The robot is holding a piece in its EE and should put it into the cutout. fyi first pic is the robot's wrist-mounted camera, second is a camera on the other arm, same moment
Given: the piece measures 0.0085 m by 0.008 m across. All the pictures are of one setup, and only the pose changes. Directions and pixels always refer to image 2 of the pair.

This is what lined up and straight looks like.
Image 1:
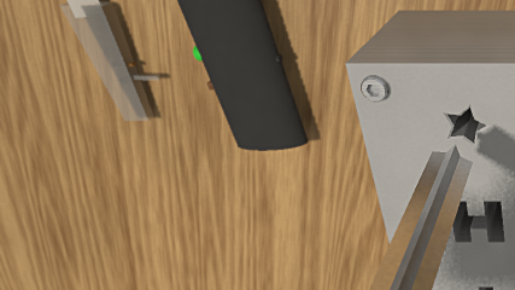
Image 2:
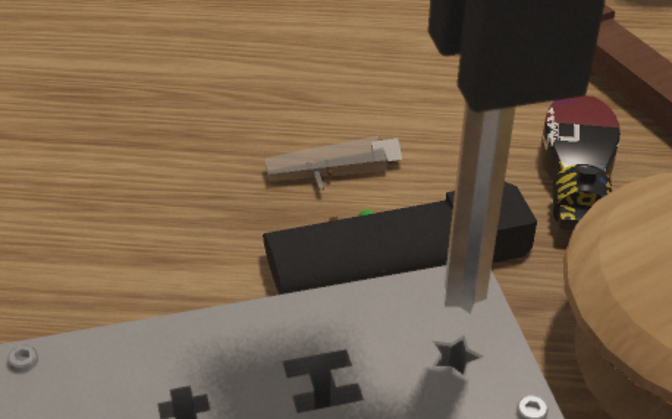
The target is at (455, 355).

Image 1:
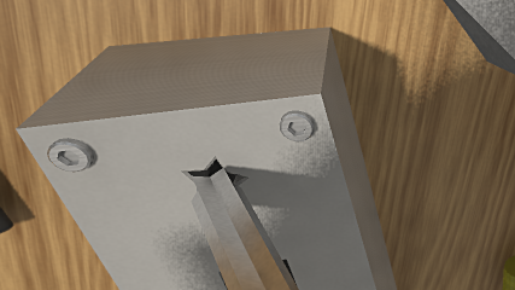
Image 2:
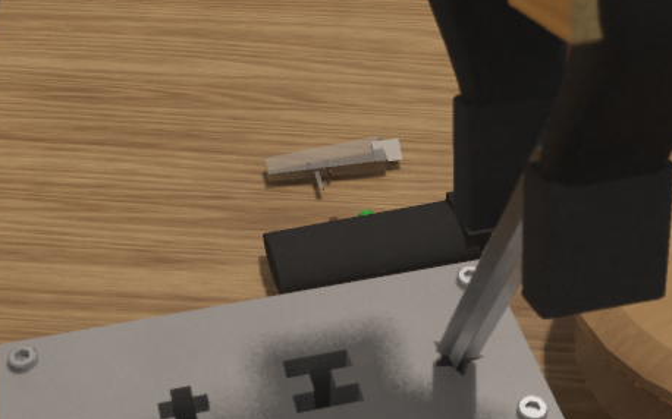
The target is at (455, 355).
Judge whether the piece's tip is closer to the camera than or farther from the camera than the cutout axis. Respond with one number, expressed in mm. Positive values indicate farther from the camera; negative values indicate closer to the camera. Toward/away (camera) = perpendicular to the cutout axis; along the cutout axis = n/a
0.1

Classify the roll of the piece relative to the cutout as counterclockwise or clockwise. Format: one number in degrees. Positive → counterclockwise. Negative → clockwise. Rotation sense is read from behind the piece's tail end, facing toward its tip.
-20

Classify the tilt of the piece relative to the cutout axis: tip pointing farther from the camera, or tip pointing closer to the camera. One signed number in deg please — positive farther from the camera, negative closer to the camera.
20

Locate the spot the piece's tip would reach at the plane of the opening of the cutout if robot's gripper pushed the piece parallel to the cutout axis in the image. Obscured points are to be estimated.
(455, 354)

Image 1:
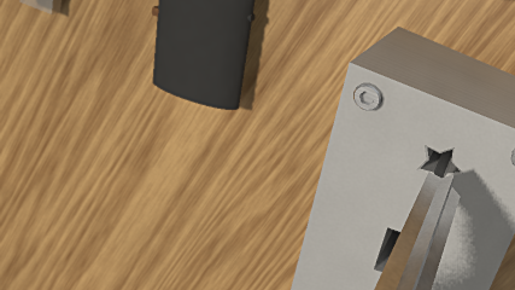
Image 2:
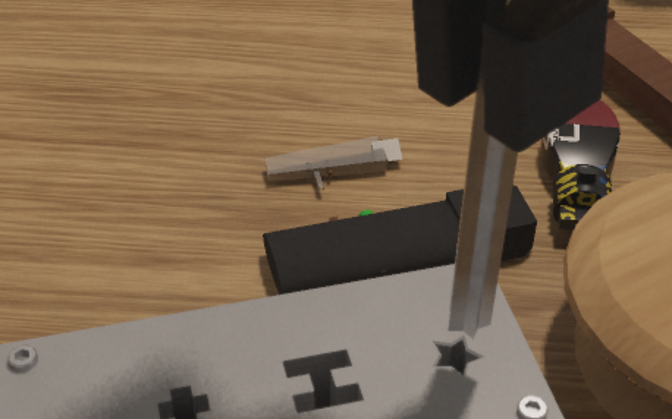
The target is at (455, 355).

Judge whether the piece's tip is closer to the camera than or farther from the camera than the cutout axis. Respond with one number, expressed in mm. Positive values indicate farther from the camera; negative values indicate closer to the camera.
-1.7

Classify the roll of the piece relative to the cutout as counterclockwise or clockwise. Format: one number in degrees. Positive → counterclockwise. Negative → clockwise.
-3

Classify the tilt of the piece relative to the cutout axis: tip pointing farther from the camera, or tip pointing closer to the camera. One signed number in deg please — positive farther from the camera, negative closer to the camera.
0

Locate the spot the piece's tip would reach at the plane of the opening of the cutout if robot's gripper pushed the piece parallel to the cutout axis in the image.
(461, 362)

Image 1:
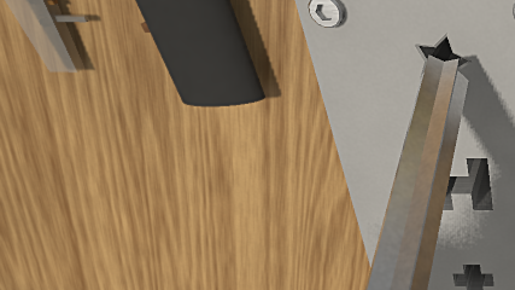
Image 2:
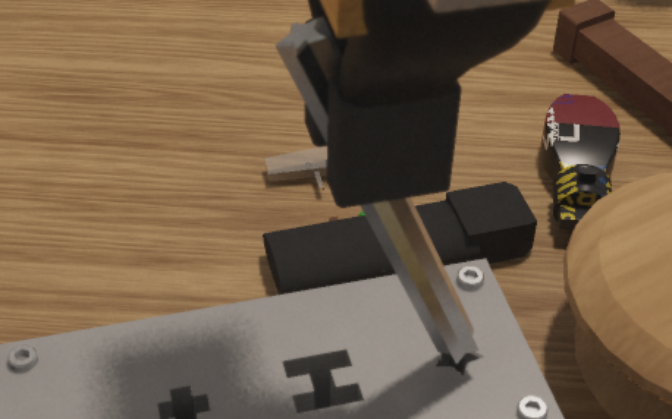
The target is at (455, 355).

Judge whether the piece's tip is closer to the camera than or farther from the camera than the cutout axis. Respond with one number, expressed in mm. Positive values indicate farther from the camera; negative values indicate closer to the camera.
-1.4

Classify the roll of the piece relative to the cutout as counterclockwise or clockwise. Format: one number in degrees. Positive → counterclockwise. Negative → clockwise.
-27

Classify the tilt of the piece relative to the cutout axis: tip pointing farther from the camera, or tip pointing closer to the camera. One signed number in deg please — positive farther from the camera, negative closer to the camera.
8

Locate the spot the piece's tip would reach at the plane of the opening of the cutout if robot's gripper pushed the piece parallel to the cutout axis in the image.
(458, 360)

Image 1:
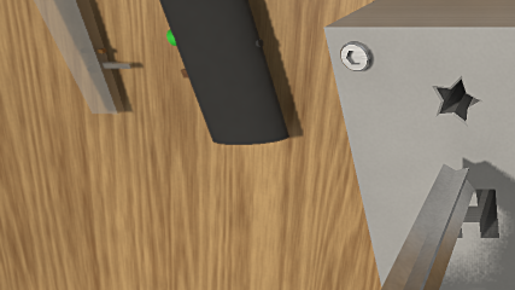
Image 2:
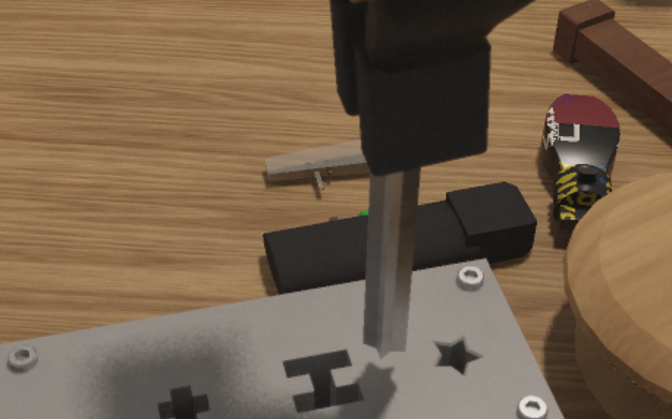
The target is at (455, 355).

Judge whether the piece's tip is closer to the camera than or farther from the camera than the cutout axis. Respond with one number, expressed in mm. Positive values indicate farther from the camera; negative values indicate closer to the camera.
-5.1

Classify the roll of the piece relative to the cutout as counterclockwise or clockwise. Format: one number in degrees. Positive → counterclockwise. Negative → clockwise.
-28

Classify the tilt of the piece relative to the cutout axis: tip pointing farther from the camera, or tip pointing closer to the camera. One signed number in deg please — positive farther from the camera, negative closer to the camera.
0

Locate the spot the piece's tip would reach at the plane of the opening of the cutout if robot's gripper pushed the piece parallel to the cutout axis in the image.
(383, 367)
